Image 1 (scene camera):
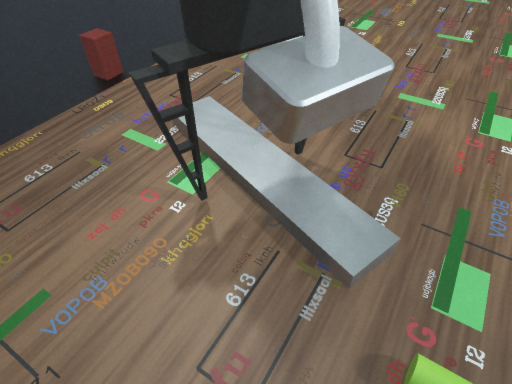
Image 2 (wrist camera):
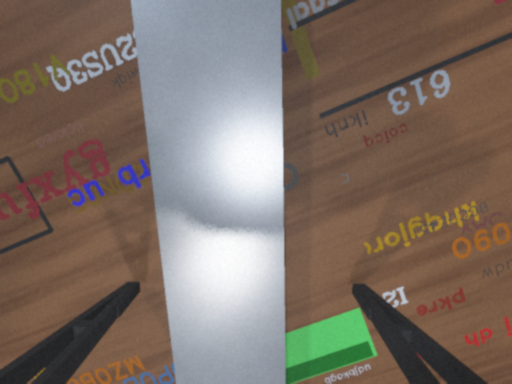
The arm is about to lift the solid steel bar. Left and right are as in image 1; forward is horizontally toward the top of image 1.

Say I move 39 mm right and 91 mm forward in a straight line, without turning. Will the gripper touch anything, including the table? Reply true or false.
true
